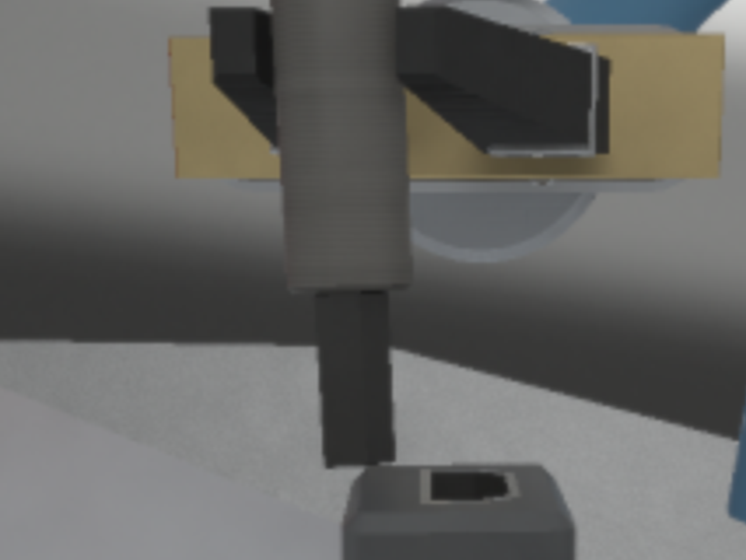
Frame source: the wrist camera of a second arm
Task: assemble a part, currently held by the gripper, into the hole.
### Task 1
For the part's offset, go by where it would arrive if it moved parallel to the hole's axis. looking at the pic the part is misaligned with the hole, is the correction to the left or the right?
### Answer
to the right
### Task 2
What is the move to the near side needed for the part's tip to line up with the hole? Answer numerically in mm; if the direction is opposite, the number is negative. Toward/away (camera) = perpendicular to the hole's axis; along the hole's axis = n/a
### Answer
4
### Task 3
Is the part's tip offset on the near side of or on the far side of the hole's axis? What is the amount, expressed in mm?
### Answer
Far side, 4 mm
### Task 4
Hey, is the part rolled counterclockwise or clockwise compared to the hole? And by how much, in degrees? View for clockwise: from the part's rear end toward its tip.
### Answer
Counterclockwise, 4 degrees
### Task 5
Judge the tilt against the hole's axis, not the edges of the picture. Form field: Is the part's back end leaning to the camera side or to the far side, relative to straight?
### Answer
The back end leans 4° to the far side.
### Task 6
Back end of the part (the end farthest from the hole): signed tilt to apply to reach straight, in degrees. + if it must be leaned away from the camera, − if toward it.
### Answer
-4°
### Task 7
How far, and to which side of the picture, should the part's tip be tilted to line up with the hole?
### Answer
2° to the left
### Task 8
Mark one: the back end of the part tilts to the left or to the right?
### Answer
left
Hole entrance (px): (469, 485)
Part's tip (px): (359, 458)
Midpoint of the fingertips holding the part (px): (324, 43)
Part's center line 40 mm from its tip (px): (339, 76)
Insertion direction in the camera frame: [0.00, 0.97, 0.23]
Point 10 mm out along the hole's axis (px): (468, 392)
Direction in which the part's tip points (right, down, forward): [0.03, 0.99, 0.16]
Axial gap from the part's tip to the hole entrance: 2 mm
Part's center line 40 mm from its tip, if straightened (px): (349, 73)
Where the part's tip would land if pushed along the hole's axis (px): (359, 479)
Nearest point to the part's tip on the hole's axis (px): (468, 464)
